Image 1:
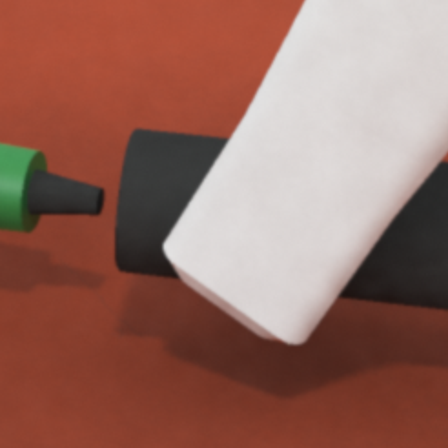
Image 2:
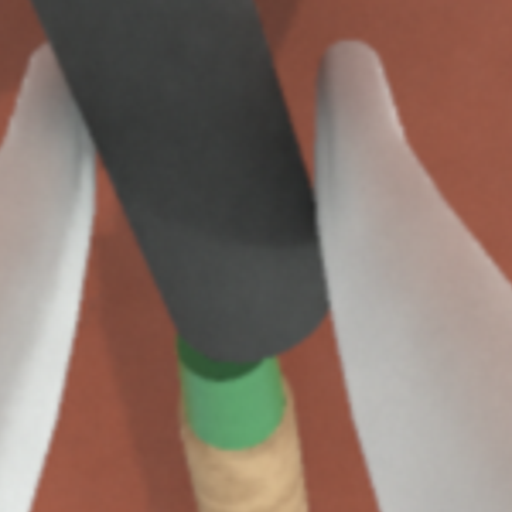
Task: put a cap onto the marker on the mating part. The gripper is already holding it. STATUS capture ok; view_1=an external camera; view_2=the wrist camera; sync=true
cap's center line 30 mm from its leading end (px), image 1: (432, 234)
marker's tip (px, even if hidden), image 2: (215, 291)
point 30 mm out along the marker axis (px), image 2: (172, 48)
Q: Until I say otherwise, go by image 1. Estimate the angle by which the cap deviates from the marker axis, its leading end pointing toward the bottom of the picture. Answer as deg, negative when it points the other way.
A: 2
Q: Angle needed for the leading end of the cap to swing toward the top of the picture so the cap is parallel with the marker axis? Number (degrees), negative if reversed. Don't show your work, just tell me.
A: 2
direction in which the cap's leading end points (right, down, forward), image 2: [0.24, 0.76, 0.60]
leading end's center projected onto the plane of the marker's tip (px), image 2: (256, 313)
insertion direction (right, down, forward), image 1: [-0.95, -0.16, 0.28]
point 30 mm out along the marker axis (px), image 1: (395, 245)
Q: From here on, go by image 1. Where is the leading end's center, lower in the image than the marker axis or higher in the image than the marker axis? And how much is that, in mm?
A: higher, 0.5 mm
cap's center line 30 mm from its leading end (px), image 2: (156, 30)
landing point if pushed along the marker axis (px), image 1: (90, 194)
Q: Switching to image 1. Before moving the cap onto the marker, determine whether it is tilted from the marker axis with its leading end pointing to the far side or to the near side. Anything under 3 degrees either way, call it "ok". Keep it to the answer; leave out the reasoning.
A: near side
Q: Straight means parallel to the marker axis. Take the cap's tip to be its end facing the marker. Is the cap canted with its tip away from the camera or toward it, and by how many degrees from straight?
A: Tip toward the camera, 8°
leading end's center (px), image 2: (253, 287)
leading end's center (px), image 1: (126, 199)
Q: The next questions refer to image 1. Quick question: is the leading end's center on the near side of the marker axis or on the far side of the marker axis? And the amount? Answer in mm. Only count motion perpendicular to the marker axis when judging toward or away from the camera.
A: near side, 4.2 mm
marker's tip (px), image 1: (100, 201)
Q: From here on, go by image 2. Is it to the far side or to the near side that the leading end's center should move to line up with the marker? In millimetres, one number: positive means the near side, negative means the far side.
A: -2.8
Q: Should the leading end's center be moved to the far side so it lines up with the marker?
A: yes
